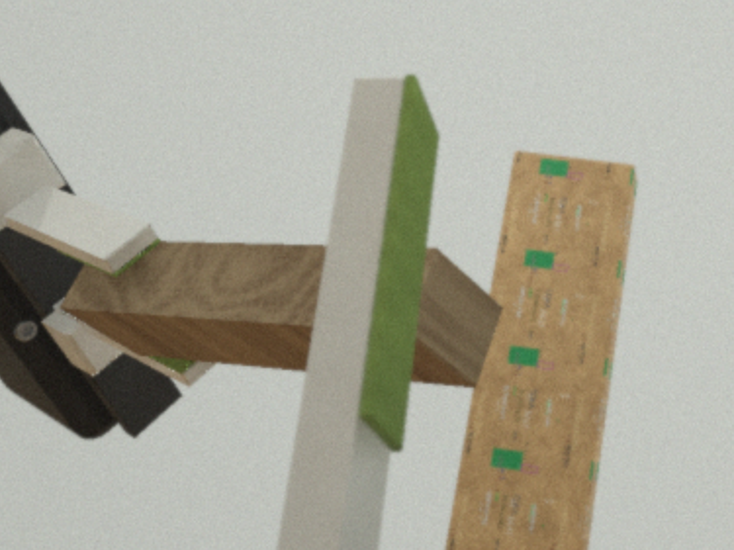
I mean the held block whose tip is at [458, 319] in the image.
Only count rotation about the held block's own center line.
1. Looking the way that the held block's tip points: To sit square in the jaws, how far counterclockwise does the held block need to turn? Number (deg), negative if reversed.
19
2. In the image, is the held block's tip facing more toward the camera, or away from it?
Toward
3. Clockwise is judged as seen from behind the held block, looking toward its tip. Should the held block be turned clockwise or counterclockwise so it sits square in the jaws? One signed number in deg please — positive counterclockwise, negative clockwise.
19
